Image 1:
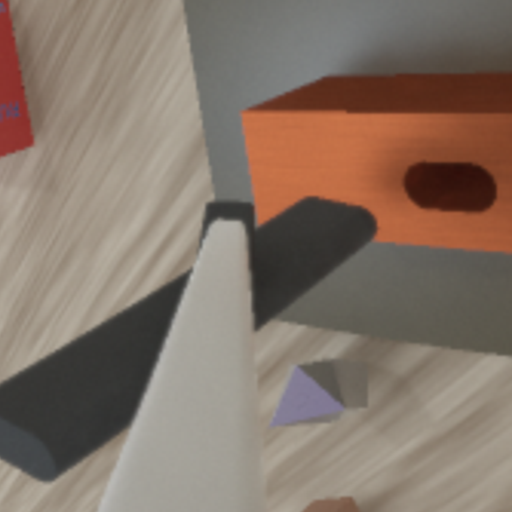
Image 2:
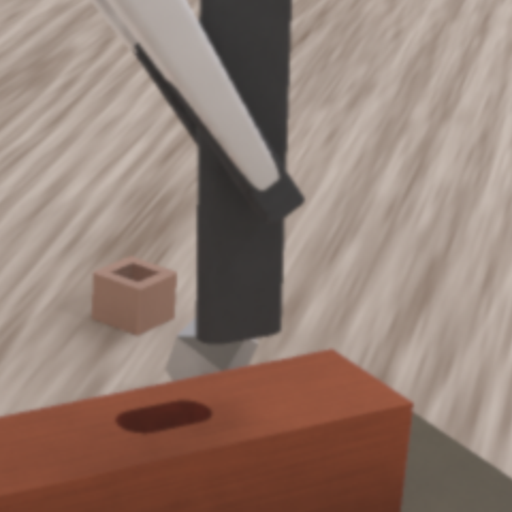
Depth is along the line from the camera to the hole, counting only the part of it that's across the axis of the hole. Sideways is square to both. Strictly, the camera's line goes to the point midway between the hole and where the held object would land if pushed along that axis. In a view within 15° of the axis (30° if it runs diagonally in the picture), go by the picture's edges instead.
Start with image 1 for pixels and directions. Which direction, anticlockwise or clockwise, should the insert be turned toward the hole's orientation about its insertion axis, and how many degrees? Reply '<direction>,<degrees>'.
anticlockwise,9
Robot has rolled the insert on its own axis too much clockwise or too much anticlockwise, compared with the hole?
clockwise
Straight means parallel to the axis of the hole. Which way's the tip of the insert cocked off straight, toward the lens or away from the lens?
Away
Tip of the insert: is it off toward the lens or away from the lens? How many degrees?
Away from the lens, 3°
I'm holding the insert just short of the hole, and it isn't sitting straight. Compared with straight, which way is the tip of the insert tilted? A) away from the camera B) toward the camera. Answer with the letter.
A
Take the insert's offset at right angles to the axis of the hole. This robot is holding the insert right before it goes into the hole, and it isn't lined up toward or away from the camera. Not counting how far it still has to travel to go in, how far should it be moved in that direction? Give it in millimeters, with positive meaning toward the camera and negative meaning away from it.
+14.4 mm
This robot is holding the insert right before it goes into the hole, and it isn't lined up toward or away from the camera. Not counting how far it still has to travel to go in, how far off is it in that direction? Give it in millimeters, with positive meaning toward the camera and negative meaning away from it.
-14.4 mm
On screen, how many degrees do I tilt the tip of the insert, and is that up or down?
2°, down
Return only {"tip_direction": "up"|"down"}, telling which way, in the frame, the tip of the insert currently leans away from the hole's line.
{"tip_direction": "up"}
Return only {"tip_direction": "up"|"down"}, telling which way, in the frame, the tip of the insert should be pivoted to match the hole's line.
{"tip_direction": "down"}
